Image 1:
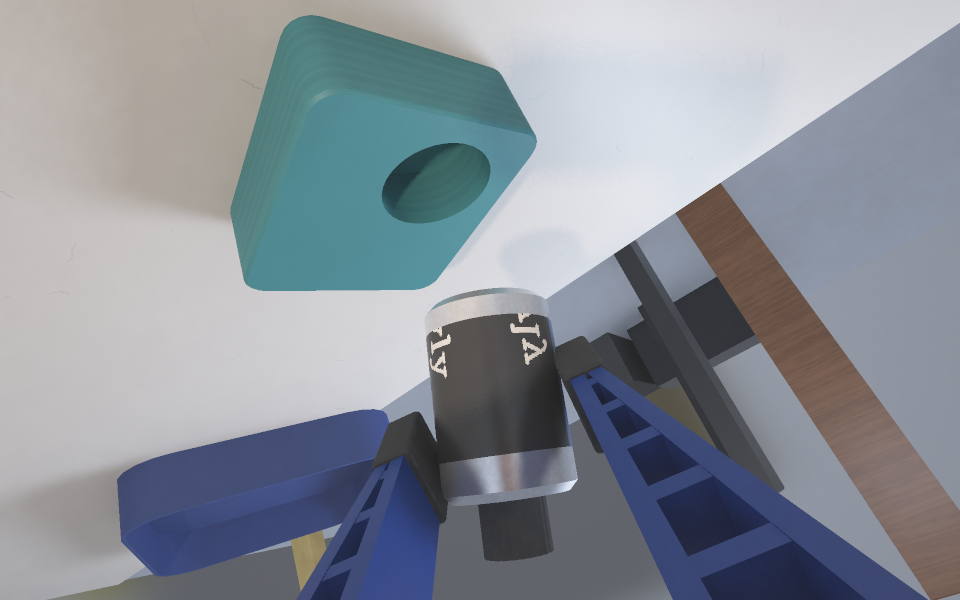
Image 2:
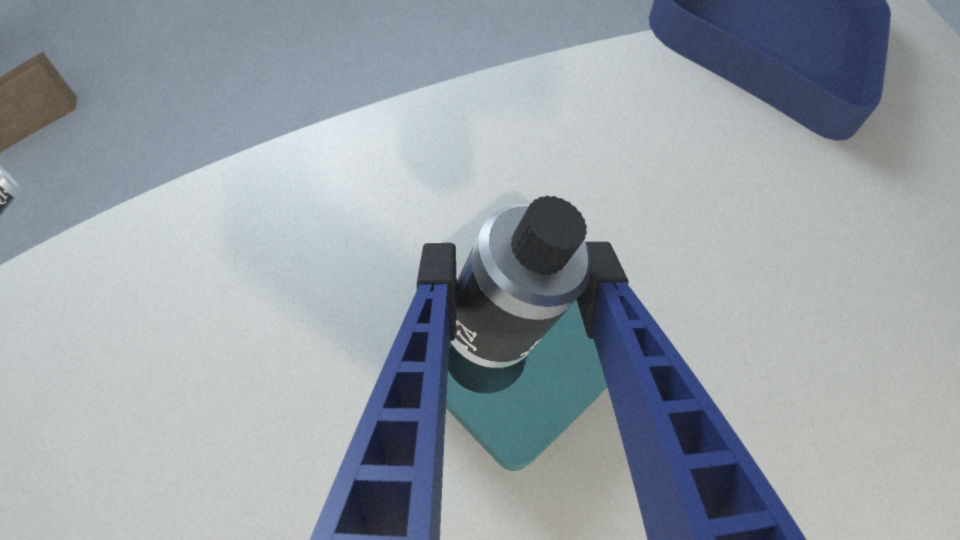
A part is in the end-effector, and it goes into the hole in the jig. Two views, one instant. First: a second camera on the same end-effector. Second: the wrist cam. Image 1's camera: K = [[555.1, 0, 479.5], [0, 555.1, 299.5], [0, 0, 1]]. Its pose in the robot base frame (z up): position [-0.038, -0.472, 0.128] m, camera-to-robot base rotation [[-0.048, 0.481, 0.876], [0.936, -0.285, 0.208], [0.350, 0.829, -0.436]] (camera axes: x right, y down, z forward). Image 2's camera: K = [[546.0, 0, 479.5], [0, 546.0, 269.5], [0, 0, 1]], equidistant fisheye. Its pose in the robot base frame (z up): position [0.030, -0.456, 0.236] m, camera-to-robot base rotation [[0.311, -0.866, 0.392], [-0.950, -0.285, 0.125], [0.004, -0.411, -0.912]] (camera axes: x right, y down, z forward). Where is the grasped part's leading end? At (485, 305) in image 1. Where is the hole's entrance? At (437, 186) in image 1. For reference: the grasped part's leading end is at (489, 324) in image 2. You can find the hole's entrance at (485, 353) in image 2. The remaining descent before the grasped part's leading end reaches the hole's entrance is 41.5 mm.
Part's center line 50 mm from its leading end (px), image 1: (514, 517)
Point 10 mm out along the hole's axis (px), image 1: (448, 212)
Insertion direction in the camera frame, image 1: [-0.35, -0.83, 0.44]
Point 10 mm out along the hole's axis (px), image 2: (486, 346)
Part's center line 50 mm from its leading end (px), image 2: (545, 239)
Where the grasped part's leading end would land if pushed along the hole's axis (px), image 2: (487, 358)
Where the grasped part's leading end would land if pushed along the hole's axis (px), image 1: (433, 183)
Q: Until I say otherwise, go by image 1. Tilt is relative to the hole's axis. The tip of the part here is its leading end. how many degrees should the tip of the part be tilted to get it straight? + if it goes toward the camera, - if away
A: -8.5°
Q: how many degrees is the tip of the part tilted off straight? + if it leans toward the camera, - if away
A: +8.5°
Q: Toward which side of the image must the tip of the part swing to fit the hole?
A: Left
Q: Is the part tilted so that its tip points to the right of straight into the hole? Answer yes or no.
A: yes
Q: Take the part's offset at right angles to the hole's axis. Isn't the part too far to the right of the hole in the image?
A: No
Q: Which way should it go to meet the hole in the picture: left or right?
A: Right
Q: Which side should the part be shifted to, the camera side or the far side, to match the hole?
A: The far side, 2 mm.
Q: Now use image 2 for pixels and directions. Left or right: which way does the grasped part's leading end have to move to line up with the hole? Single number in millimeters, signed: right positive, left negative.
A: -1
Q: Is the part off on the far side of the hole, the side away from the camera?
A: No
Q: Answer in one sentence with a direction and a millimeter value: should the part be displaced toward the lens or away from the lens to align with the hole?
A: It should be displaced 2 mm away from the lens.
